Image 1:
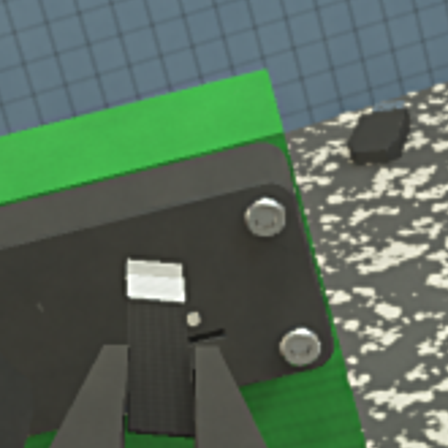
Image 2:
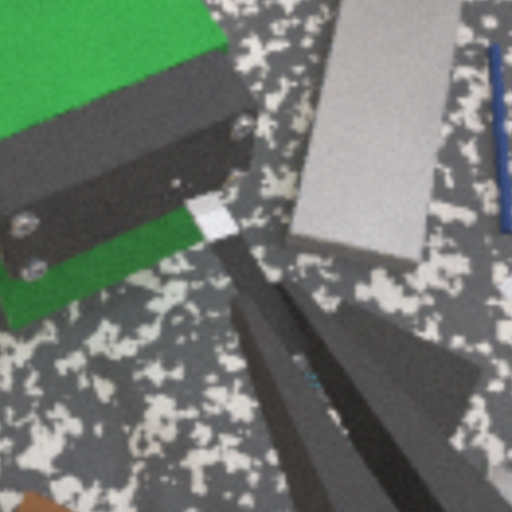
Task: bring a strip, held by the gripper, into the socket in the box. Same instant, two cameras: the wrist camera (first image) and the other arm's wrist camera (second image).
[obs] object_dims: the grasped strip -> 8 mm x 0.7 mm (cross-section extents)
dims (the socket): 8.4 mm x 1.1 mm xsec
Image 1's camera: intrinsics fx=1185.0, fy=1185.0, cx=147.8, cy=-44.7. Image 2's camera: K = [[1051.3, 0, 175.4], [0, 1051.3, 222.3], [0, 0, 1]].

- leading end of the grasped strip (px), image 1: (154, 264)
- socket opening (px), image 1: (199, 338)
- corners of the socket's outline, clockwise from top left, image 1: (173, 341), (223, 329), (225, 335), (174, 347)
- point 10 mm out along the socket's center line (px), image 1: (200, 373)
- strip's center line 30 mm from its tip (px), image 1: (160, 389)
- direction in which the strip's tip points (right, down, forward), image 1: [-0.02, -0.26, 0.97]
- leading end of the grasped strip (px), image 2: (199, 197)
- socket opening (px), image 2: (175, 191)
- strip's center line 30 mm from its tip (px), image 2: (274, 319)
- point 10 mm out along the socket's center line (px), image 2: (195, 226)
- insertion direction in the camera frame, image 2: [-0.47, -0.79, 0.39]
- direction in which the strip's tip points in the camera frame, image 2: [-0.49, -0.81, 0.32]
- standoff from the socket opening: 13 mm
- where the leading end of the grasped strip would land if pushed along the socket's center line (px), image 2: (170, 148)
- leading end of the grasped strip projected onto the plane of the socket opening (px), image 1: (155, 225)
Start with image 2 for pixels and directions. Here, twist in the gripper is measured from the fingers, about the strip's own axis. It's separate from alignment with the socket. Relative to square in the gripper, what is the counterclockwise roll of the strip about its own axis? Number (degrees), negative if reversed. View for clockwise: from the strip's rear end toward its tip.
-6
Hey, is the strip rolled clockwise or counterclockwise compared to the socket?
clockwise
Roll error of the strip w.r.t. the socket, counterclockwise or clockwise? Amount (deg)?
clockwise, 22°
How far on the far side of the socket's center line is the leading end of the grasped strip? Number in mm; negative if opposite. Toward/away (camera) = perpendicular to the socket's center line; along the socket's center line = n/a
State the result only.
-20
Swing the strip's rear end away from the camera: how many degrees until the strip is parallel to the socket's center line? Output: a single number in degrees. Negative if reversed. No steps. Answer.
-4
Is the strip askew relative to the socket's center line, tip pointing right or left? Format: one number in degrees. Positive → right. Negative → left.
0
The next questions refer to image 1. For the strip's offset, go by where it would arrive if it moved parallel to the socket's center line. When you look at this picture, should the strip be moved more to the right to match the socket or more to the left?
right
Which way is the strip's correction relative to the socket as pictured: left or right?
Right
